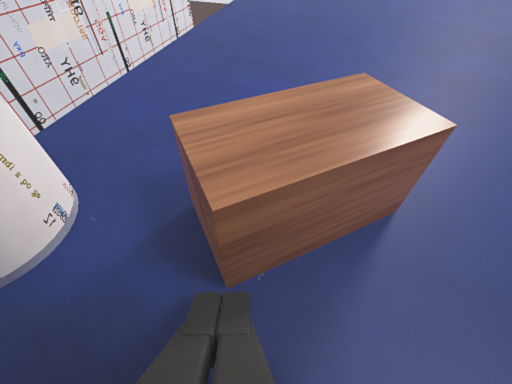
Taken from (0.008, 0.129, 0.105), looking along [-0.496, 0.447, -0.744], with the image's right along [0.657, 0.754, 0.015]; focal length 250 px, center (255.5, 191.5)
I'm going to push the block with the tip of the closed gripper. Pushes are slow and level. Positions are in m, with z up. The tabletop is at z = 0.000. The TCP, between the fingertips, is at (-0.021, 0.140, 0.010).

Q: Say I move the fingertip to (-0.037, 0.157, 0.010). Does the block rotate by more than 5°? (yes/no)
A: yes

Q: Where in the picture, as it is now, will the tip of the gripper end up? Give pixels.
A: (233, 249)
